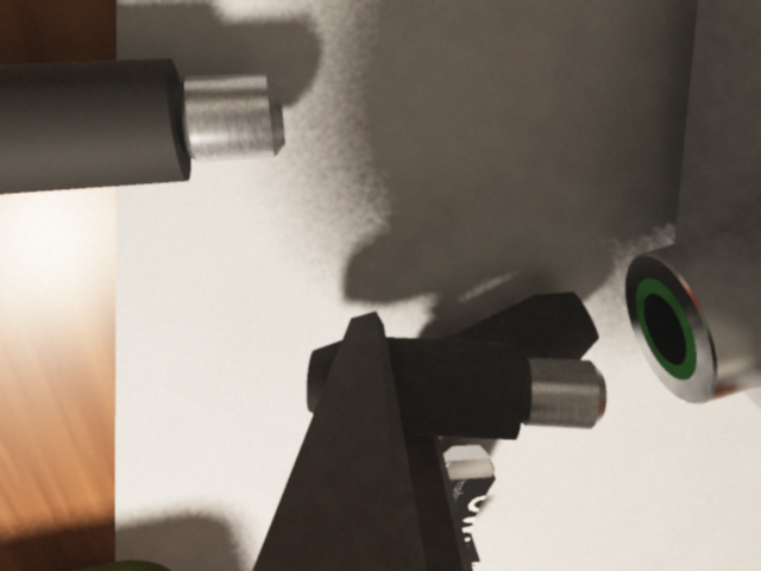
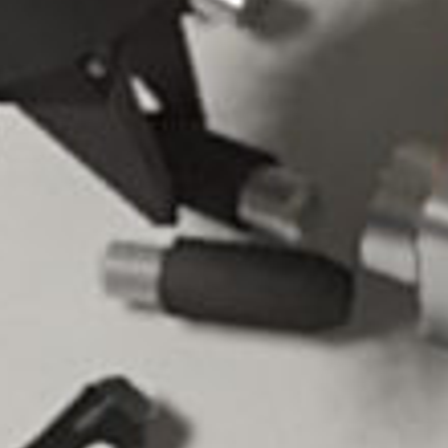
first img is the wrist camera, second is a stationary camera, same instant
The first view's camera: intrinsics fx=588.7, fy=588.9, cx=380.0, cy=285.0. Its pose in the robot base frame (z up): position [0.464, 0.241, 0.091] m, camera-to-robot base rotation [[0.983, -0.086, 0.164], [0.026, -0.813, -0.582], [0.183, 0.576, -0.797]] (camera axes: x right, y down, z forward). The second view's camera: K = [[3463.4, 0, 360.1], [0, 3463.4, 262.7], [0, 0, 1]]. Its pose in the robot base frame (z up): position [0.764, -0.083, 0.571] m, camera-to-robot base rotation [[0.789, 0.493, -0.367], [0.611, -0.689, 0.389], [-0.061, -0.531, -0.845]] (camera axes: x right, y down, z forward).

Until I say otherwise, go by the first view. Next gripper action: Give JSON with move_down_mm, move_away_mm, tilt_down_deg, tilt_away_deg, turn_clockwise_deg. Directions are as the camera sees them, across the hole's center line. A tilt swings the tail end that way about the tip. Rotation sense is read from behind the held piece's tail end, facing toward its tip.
{"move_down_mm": -7.1, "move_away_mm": -5.7, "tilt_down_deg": 19, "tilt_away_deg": 1, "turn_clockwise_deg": 0}

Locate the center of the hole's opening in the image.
(664, 328)

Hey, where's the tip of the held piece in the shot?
(599, 394)

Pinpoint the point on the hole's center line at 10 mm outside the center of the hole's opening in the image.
(605, 346)

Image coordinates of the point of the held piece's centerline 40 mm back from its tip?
(362, 383)

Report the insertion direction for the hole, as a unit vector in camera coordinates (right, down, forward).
[0.96, -0.29, 0.01]

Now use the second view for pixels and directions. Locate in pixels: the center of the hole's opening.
(387, 203)

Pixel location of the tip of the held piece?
(309, 215)

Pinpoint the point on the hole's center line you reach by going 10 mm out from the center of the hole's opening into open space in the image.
(339, 187)

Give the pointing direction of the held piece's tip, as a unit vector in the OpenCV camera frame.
[0.76, 0.32, -0.56]

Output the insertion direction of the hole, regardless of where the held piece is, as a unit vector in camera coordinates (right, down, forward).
[0.92, 0.30, -0.26]

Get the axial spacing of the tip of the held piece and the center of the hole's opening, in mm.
12 mm

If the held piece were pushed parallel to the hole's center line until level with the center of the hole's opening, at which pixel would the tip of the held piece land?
(368, 235)

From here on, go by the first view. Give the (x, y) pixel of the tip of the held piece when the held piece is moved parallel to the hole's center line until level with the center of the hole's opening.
(667, 374)

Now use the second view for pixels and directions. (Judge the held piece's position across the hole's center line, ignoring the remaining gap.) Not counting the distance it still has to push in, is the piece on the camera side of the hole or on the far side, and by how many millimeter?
On the camera side, 6 mm.

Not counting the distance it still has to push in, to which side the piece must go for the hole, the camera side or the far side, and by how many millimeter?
To the far side, 6 mm.
